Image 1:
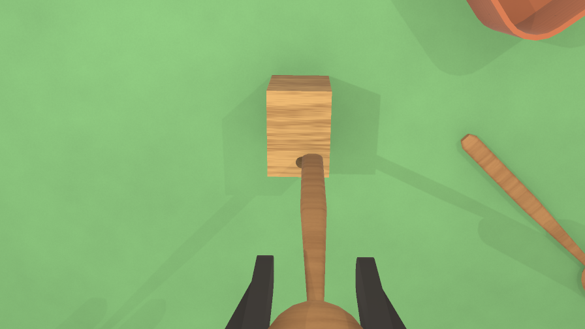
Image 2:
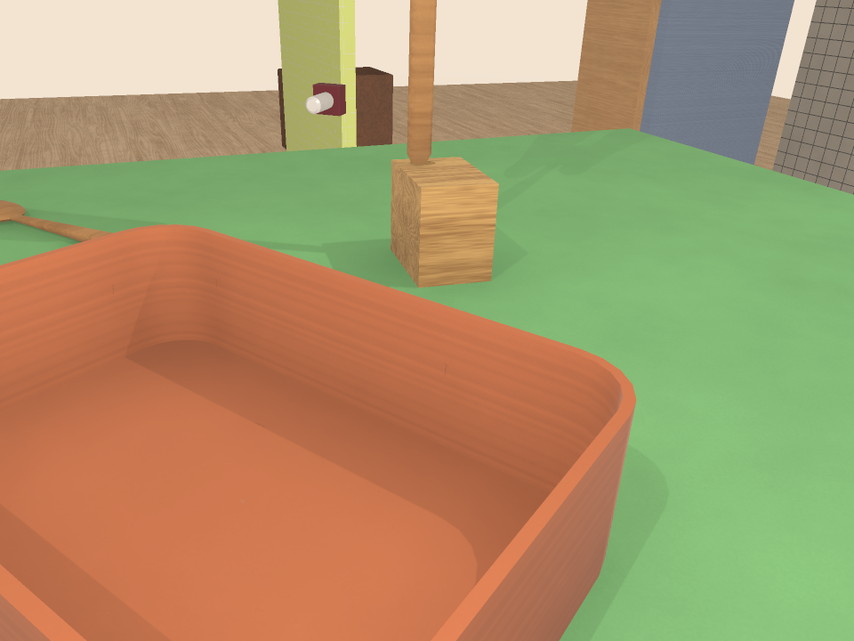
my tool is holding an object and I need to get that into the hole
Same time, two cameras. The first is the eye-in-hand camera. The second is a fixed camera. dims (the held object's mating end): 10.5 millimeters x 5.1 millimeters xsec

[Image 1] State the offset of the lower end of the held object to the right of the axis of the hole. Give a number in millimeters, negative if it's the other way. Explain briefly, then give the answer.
Leading end at (312, 156), hole at (307, 162)
Gap along the axis ≈ 0.9 mm
Pushed straight in, it lands at (312, 155)
Its miss has a component of 5.3 px right
Scale that way ≈ 1.96 px/mm
Offset = 5.3 / 1.96 = 2.7 mm
Answer: 2.7
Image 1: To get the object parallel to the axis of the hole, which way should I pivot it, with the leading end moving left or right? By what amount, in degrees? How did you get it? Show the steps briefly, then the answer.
Leading end at (312, 156)
50 mm back along its center line: (313, 197)
If it were straight, that would be at (313, 197)
The difference has a component of 0.0 px left
At about 2.41 px/mm, that's 0.0 / 2.41 = 0.0 mm
Its back end leans asin(0.0 / 50) = 0° that way
Answer: 0 degrees
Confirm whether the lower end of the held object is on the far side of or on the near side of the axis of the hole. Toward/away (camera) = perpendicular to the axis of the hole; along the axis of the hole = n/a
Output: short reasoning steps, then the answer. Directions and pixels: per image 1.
Image 1: leading end at (312, 156), hole at (307, 162)
Image 2: leading end at (418, 163), hole at (422, 163)
Let g be the gap along the axis, d the offset away from image 1's camera, and s the offset to the right in image 1
s ≈ 2.7 mm
In image 1 it looks -3.1 mm out along the axis: 0.35 g + 0.94 d - 0.01 s = -3.1
In image 2 it looks -0.1 mm out along the axis: 0.97 g + 0.23 d - 0.08 s = -0.1
Solving: g = 1.0 mm, d = -3.6 mm
Answer: Near side
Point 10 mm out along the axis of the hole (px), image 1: (306, 169)
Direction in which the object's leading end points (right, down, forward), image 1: [0.02, -0.35, 0.94]
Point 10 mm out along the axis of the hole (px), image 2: (422, 139)
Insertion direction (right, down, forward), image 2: [-0.03, 0.89, 0.45]
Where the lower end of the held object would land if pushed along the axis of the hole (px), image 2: (418, 165)
